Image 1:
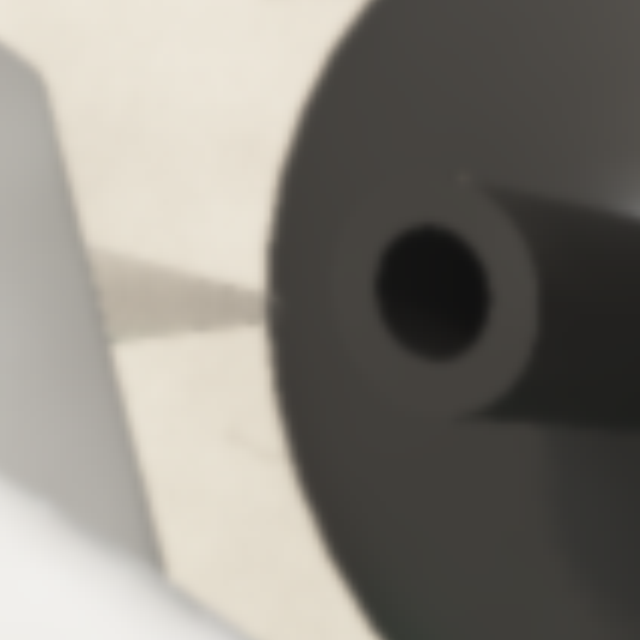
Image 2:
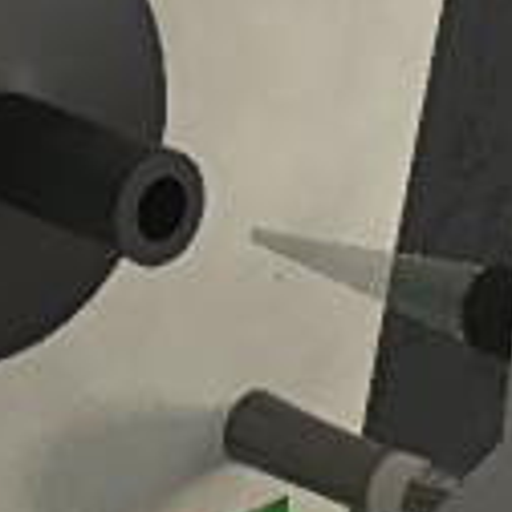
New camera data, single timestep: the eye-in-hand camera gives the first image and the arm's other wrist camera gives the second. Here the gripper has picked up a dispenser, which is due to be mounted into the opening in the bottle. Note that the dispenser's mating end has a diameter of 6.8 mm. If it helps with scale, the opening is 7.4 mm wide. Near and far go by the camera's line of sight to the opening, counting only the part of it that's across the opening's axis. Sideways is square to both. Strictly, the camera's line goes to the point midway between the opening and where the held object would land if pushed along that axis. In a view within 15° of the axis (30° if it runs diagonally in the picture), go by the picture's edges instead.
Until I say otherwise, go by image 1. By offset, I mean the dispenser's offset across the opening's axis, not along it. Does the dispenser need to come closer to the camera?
Yes.
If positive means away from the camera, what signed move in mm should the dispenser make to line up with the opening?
-1.5 mm
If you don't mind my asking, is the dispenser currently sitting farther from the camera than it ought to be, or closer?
farther
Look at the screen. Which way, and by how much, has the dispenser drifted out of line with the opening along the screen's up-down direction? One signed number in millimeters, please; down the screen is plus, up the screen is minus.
+2.0 mm
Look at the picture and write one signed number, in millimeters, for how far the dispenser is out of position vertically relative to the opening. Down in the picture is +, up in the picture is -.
+2.0 mm
